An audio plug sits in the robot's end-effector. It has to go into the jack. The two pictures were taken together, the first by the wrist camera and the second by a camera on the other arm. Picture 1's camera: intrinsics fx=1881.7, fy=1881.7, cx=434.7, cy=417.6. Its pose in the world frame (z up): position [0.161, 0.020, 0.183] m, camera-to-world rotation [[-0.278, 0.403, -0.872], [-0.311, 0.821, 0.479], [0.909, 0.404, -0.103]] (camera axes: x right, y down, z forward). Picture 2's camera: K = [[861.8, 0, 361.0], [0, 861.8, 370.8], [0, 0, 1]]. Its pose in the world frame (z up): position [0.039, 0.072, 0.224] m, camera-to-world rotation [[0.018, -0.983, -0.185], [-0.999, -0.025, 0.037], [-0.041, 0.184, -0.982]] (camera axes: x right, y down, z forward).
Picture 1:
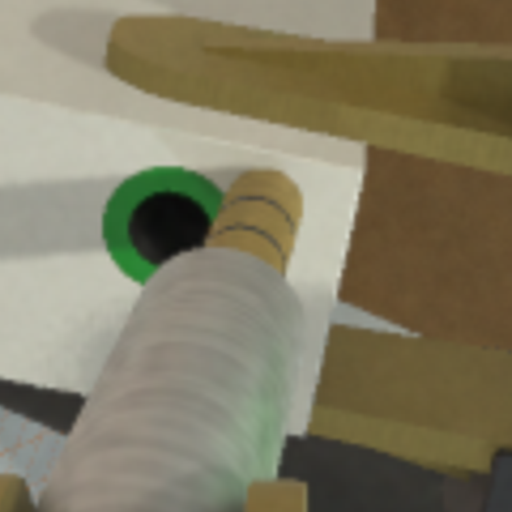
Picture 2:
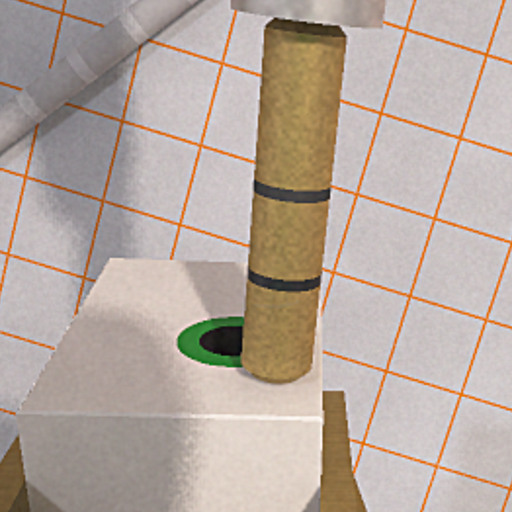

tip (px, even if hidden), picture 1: [265, 202]
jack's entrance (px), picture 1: [170, 230]
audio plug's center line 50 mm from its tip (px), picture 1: [176, 453]
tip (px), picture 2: [275, 373]
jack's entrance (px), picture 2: [235, 340]
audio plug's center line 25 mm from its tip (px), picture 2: [301, 86]
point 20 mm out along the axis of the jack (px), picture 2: [232, 133]
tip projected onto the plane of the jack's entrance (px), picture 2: [275, 376]
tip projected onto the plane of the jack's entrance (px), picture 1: [266, 200]
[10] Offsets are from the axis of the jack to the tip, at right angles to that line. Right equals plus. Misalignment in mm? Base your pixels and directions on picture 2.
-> 3.8 mm
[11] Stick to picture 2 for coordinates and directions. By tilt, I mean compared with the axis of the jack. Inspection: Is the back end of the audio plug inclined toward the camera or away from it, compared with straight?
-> The back end is inclined 2° away from the camera.
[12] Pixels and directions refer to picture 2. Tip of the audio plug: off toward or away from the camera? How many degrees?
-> Toward, 2°
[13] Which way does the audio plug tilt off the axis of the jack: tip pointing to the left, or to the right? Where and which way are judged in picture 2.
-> left
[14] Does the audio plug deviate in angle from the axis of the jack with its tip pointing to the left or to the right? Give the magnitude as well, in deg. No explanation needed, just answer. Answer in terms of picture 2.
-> left, 4°
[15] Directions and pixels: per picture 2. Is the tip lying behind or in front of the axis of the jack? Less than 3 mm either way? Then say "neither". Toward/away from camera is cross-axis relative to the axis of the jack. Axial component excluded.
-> in front
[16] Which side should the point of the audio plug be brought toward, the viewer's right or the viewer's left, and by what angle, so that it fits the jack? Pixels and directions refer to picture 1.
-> The viewer's left, 3°
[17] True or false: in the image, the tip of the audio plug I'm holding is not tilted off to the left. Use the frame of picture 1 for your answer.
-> True
